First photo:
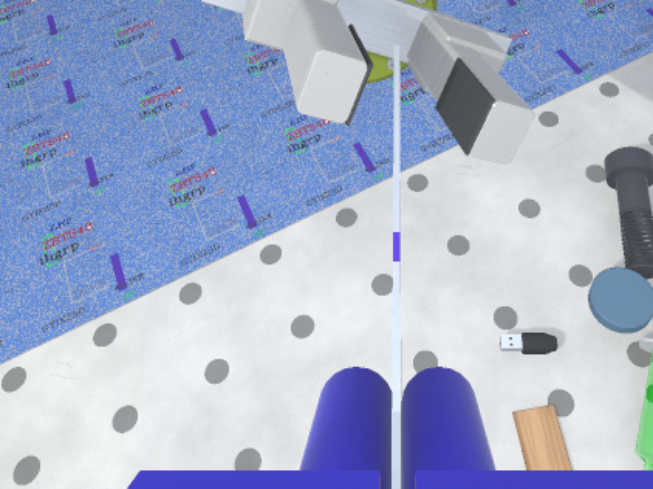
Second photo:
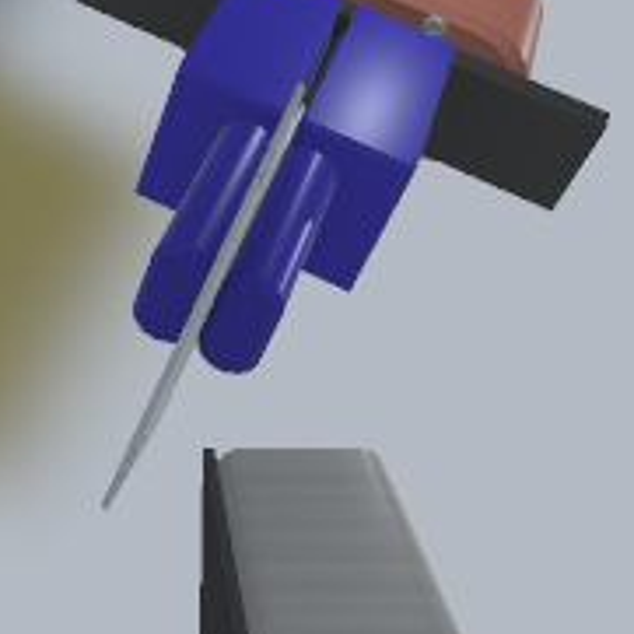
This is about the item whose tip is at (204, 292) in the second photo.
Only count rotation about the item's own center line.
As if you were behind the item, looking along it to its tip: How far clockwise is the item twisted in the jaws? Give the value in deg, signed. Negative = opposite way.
0
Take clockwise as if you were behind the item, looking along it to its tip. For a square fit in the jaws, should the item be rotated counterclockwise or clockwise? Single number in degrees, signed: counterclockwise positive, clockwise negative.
0
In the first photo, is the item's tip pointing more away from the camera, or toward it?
Away
